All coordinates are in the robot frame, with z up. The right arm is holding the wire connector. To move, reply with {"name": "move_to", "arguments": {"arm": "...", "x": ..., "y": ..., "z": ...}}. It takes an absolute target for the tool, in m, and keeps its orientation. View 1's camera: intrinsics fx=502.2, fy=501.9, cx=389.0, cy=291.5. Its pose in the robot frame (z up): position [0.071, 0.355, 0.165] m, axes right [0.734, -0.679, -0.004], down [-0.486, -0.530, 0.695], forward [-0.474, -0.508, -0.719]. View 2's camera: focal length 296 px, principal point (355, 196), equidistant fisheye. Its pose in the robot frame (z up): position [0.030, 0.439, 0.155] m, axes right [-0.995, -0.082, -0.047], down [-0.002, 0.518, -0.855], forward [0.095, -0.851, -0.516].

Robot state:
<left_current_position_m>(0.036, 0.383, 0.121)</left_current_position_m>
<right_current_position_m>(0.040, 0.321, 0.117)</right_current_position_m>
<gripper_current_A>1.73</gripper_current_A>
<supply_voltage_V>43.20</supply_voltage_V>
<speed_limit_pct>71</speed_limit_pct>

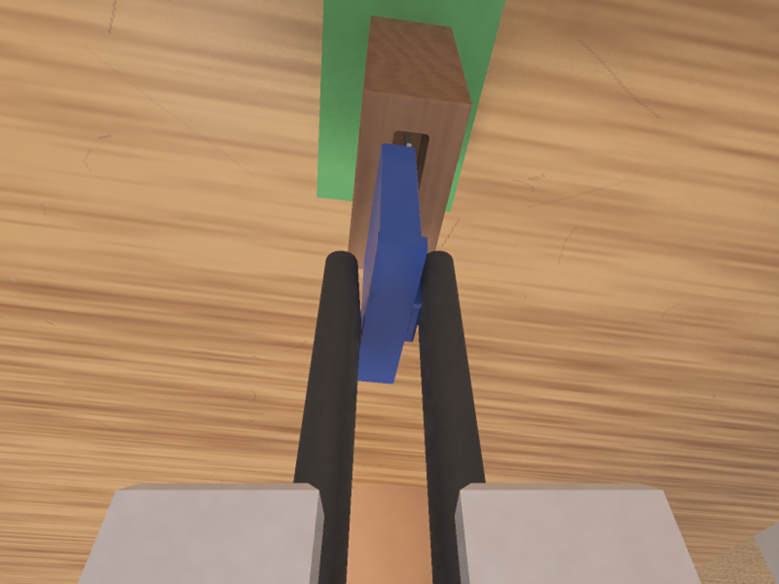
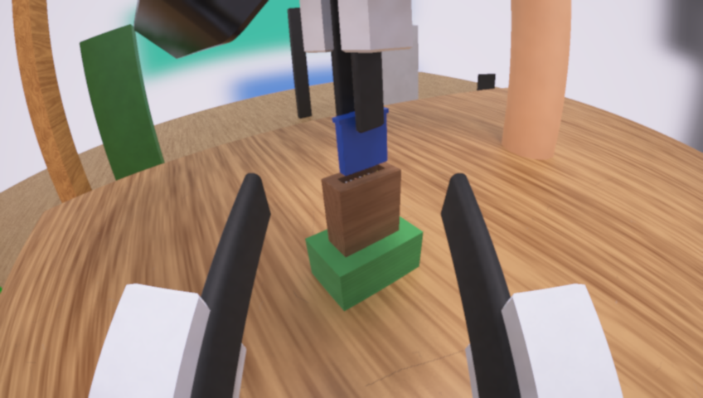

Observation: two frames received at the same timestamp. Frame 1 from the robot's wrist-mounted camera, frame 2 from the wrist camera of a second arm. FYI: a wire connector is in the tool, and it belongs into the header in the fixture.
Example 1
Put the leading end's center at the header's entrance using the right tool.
{"name": "move_to", "arguments": {"arm": "right", "x": 0.041, "y": 0.319, "z": 0.113}}

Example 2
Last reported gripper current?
1.73 A

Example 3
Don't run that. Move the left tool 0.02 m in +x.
{"name": "move_to", "arguments": {"arm": "left", "x": 0.056, "y": 0.383, "z": 0.121}}
